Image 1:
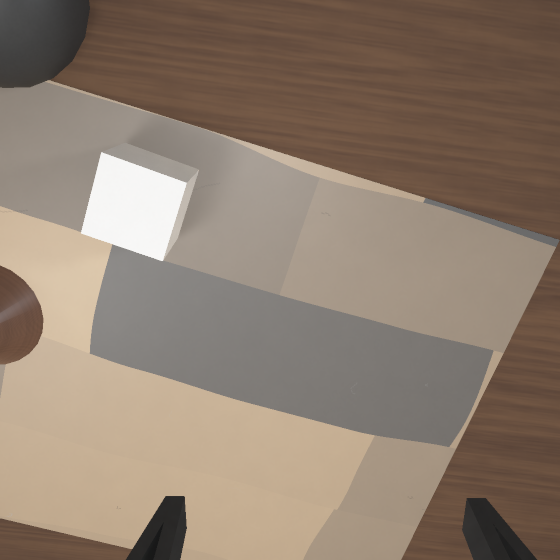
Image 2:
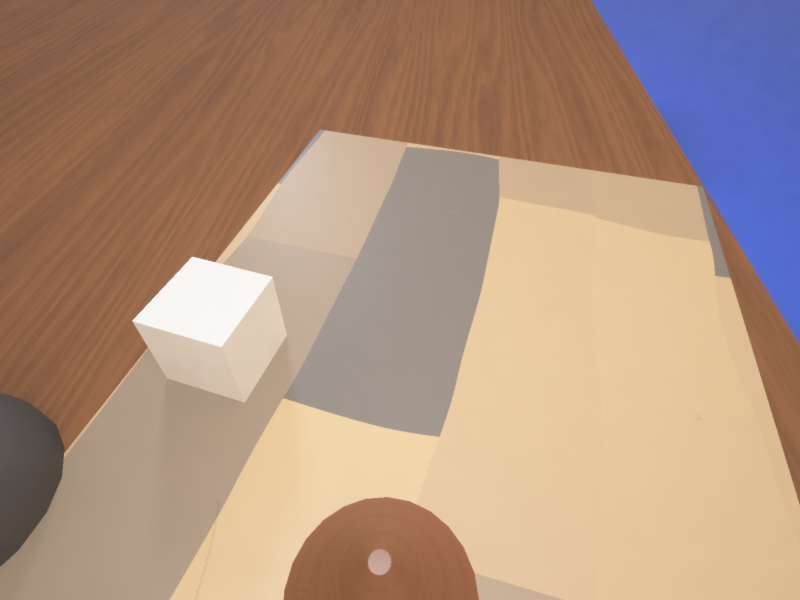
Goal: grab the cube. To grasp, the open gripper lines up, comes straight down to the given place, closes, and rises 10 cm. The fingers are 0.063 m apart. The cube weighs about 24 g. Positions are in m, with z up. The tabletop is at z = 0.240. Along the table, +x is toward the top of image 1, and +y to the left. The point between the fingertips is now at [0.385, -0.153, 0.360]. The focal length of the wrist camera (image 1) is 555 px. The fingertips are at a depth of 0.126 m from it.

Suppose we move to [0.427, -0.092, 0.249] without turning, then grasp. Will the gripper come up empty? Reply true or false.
false
